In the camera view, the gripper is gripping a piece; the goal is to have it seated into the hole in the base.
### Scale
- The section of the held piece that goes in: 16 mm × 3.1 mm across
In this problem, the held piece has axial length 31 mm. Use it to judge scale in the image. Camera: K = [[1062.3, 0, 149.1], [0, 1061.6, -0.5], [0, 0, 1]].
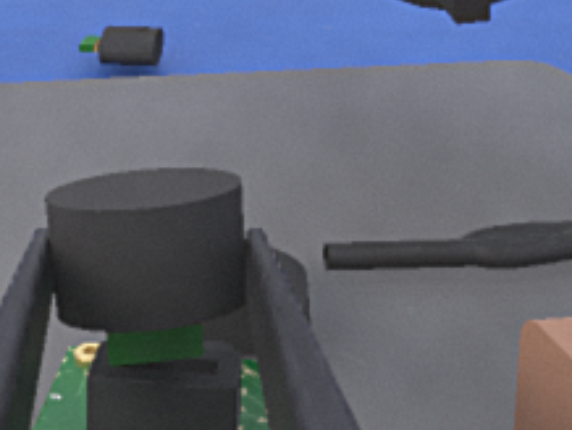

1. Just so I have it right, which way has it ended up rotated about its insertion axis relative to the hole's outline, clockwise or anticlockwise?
Anticlockwise
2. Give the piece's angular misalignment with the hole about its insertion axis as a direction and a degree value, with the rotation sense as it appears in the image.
anticlockwise 13 deg
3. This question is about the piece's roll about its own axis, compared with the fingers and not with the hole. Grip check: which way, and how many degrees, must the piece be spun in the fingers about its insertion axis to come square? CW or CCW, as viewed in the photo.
CW 5°
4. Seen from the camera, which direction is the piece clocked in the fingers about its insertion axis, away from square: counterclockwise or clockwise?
counterclockwise
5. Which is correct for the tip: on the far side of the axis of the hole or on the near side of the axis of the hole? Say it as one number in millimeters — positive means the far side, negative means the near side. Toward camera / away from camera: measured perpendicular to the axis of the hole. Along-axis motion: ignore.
1
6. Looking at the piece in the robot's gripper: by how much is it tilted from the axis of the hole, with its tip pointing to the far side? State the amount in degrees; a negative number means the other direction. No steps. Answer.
5
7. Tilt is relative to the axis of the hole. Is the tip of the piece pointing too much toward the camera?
No
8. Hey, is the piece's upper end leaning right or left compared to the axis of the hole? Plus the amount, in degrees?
left, 4 deg
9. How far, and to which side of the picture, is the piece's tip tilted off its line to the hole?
4° to the right
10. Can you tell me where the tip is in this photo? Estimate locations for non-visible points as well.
(156, 356)
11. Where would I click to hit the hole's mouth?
(165, 363)
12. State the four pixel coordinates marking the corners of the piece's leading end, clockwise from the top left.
(110, 355), (199, 346), (202, 356), (111, 366)
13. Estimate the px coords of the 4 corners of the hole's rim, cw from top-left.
(116, 352), (218, 360), (216, 374), (112, 366)
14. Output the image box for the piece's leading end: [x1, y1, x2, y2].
[110, 346, 202, 366]
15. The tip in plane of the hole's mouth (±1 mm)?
yes
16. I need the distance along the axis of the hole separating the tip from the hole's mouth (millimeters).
1 mm
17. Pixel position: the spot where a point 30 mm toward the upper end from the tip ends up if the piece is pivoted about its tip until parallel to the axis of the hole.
(156, 187)
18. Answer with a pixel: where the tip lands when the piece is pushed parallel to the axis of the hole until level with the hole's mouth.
(156, 360)
